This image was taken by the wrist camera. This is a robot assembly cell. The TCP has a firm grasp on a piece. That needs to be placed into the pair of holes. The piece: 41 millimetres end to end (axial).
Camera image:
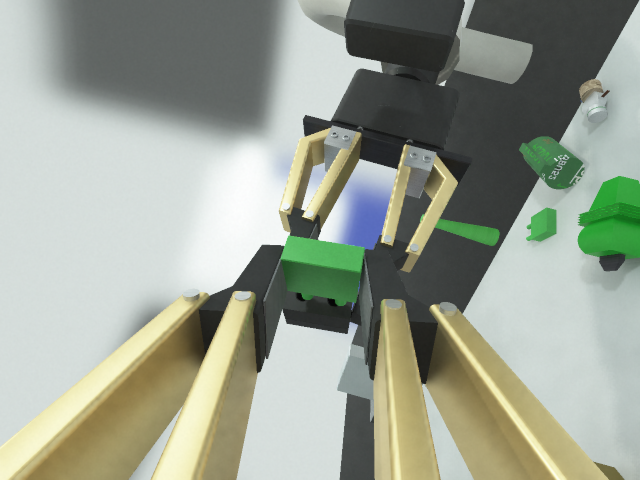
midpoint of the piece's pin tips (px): (324, 298)
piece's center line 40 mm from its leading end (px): (323, 253)
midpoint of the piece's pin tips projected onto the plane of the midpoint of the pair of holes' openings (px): (324, 302)
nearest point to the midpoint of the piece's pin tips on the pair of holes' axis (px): (318, 292)
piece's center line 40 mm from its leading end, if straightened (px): (323, 256)
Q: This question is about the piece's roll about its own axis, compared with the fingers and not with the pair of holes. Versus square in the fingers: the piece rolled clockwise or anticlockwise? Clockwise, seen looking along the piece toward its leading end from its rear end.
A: clockwise
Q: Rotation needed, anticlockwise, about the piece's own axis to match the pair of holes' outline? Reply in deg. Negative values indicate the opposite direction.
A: +1
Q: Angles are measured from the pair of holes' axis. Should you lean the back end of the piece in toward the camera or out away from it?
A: toward
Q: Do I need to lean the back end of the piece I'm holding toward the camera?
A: Yes.
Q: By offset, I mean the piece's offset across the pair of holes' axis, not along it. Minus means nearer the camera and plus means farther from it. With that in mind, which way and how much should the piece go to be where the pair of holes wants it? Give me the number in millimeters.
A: +2.9 mm
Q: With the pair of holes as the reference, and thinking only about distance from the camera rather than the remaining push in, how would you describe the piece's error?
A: Closer to the camera than the target
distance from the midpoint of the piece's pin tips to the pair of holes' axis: 3.9 mm
